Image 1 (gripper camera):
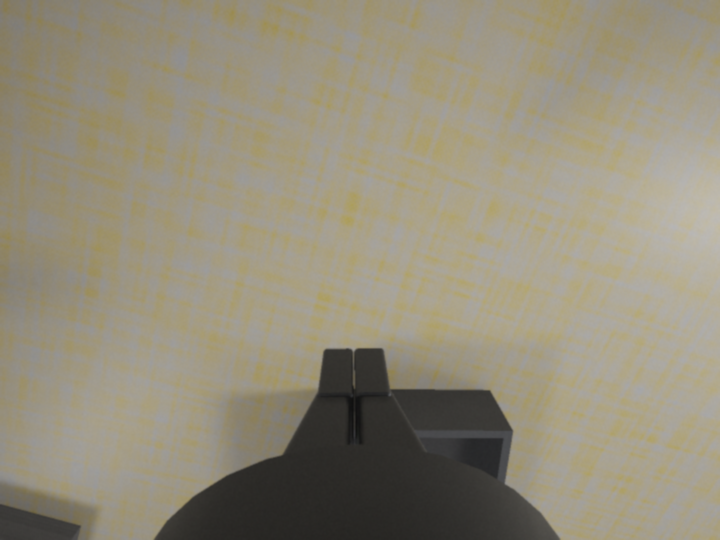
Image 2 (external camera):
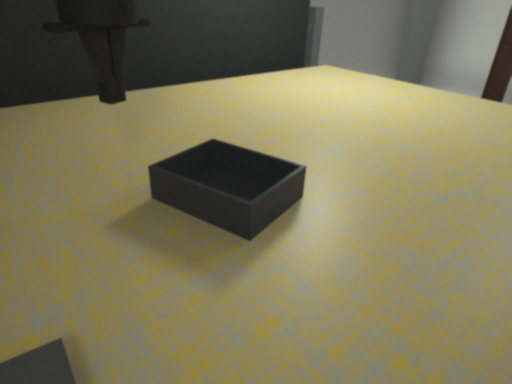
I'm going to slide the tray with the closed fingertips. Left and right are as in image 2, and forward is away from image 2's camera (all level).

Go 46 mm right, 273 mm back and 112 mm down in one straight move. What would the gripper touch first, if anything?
The table
